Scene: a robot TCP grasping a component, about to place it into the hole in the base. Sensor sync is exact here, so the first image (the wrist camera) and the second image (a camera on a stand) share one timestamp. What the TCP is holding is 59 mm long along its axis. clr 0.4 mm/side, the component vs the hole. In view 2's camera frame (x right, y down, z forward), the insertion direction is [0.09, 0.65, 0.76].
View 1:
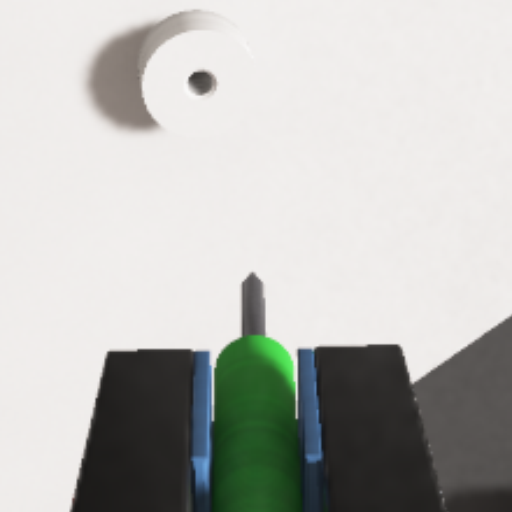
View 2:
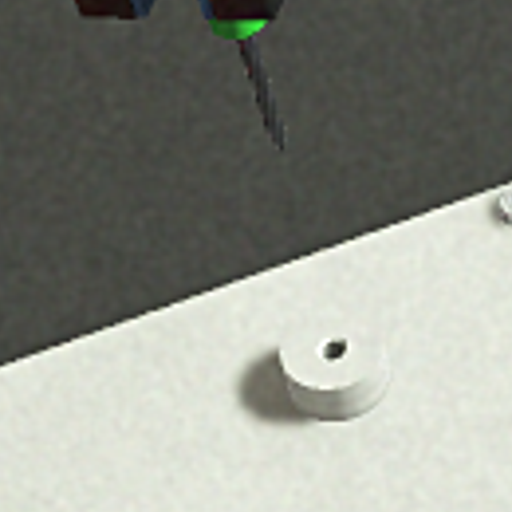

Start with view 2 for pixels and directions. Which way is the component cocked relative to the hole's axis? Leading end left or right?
right

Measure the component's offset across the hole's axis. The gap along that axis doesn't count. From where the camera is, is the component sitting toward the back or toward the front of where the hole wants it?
front

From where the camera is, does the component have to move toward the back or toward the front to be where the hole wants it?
back

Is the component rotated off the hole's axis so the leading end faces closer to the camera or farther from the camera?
closer

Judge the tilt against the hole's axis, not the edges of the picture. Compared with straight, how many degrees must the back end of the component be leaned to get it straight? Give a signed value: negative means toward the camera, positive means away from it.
-7°
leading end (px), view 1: (252,273)
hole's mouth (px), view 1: (200,84)
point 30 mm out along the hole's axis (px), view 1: (236,213)
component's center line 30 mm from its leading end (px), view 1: (255,442)
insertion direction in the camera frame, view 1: [-0.12, -0.42, 0.90]
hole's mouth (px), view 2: (332,348)
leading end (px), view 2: (282,150)
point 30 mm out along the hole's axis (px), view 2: (293,171)
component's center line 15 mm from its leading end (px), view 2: (248,45)
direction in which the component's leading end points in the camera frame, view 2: [0.18, 0.71, 0.68]
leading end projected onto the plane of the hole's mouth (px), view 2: (330,366)
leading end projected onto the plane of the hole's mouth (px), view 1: (206,108)
